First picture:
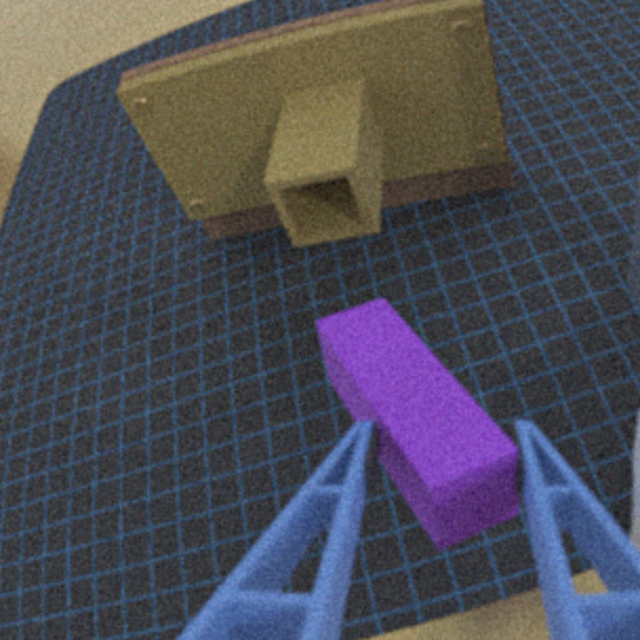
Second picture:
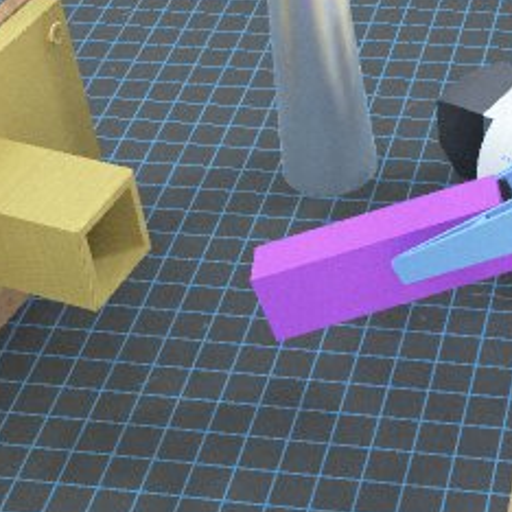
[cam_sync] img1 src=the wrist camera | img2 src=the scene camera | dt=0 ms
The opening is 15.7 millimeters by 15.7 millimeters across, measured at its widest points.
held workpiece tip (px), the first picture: [355, 339]
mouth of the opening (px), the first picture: [322, 209]
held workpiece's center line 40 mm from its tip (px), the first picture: [447, 461]
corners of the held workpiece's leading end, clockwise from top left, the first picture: [315, 321], [382, 298], [392, 355], [329, 378]
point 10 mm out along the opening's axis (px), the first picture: [318, 242]
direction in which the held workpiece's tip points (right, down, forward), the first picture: [-0.46, -0.47, 0.75]
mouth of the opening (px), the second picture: [116, 240]
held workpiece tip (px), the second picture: [266, 294]
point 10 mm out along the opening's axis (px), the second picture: [160, 251]
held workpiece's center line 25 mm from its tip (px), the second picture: [386, 257]
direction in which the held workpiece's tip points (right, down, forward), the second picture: [-0.95, 0.29, 0.08]
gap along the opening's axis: 28.5 mm
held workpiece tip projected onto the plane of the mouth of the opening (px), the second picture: [141, 262]
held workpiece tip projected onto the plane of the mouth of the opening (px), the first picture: [361, 237]

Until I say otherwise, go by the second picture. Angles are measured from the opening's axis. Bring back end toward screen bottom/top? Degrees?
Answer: Toward screen bottom, 31°

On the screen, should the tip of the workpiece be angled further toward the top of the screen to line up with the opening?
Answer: Yes

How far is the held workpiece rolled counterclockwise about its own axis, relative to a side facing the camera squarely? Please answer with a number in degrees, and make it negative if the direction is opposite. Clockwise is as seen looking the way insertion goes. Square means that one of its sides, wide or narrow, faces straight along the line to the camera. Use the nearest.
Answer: +26

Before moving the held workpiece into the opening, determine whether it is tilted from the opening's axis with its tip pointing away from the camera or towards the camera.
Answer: towards

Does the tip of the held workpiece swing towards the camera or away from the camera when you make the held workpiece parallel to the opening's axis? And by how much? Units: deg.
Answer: away, 10 degrees

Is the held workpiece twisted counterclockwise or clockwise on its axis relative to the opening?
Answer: clockwise

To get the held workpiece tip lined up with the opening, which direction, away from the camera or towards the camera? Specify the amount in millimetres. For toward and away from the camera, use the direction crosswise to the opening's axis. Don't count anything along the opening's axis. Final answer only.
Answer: towards, 11.6 mm

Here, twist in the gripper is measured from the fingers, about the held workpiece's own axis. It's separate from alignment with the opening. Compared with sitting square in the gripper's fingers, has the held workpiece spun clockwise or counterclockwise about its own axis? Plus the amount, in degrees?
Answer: counterclockwise, 5 degrees

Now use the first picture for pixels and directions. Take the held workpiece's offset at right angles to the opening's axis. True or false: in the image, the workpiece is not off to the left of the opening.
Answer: True

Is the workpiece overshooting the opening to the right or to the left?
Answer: right
